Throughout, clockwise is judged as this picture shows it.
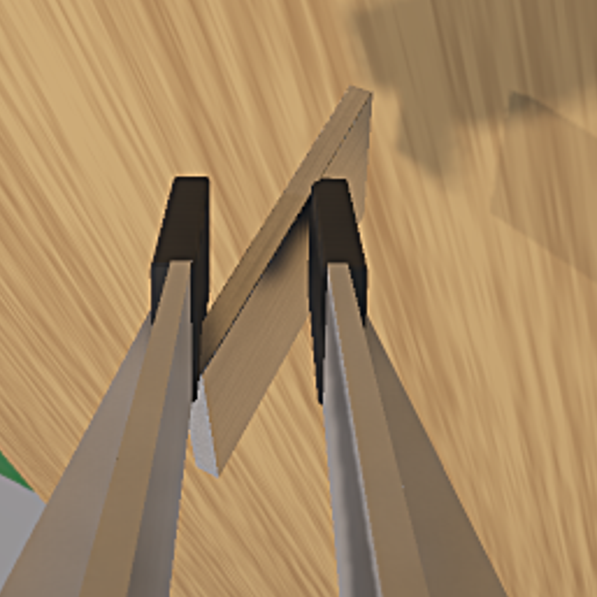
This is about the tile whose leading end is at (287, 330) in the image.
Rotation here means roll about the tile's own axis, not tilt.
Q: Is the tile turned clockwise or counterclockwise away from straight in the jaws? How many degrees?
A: Clockwise, 26.8 degrees
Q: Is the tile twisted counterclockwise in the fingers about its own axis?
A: No
